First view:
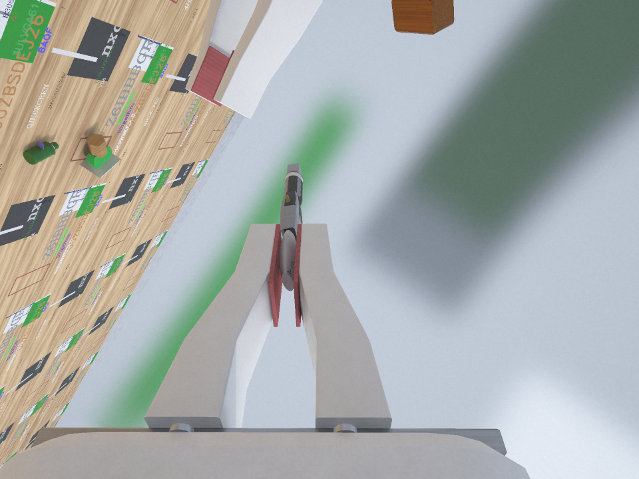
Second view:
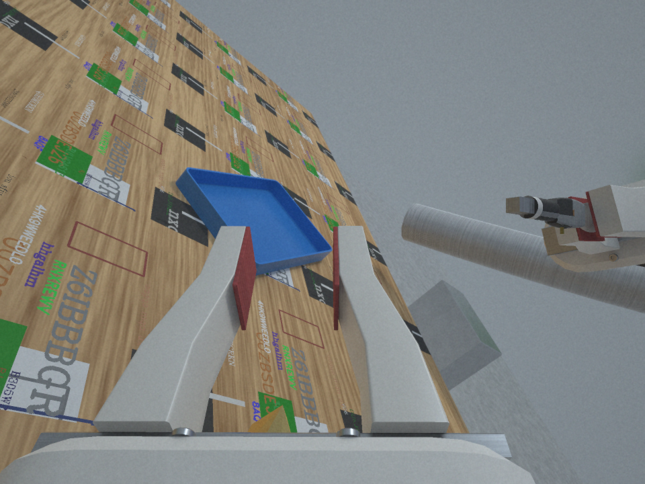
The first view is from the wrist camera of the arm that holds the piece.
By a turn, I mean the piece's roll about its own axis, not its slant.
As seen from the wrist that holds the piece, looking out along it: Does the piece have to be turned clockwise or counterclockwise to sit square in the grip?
clockwise
